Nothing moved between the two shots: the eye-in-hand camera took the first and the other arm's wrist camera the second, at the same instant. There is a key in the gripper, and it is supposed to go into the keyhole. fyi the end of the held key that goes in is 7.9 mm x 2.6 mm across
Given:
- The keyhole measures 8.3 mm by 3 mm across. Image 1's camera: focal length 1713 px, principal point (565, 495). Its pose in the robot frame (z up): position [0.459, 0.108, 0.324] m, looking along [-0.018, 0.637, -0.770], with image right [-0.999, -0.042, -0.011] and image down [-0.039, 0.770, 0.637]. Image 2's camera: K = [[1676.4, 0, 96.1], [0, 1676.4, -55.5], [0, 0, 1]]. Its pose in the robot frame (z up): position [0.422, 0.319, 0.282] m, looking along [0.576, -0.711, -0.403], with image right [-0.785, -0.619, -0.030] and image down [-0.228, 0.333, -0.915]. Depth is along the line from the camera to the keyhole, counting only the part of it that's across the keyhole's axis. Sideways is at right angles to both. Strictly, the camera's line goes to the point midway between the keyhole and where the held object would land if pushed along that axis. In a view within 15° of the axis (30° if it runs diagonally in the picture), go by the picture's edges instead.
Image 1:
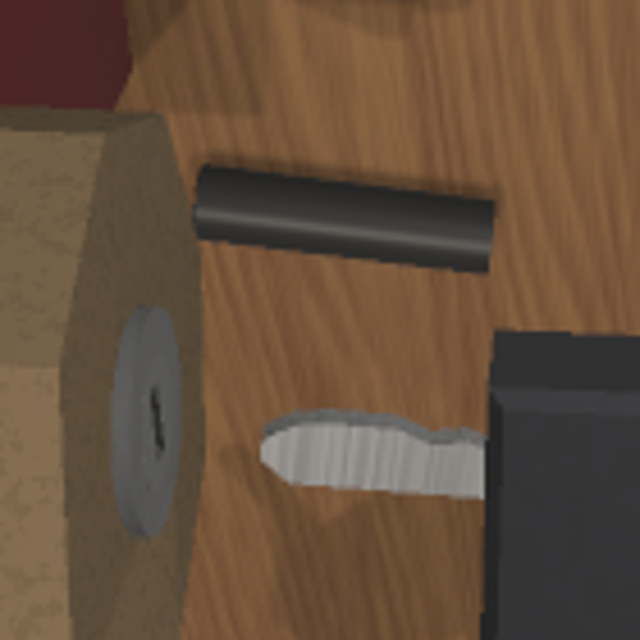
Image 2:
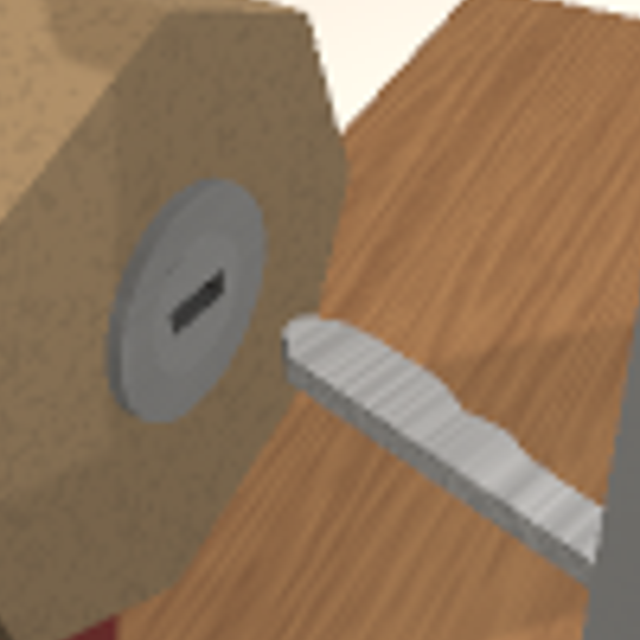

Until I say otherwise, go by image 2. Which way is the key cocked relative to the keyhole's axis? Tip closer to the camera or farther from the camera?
farther
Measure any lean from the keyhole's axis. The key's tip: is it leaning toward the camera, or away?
away
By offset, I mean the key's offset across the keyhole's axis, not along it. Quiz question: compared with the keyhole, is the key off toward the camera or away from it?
Toward it
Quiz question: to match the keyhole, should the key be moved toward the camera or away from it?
Away from it
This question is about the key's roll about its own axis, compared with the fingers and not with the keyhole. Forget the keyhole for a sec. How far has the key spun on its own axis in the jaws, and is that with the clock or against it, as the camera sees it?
14.1 degrees against the clock
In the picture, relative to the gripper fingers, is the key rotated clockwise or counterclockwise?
It's rotated counterclockwise.
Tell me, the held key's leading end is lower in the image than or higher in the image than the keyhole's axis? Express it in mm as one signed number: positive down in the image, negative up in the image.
-0.9
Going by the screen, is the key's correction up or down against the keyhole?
The correction is down on the screen.
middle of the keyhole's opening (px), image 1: (157, 421)
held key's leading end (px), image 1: (261, 442)
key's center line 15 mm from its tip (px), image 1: (411, 454)
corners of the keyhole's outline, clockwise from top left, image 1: (155, 380), (164, 445), (158, 463), (149, 397)
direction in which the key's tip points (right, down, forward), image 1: [-0.98, -0.08, -0.18]
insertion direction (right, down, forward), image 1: [-1.00, -0.04, -0.02]
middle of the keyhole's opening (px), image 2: (196, 303)
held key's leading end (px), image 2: (291, 332)
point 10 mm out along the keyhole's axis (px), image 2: (288, 342)
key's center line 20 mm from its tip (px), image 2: (479, 457)
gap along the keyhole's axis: 10.7 mm
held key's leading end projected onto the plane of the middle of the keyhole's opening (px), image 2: (192, 290)
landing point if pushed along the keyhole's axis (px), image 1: (154, 438)
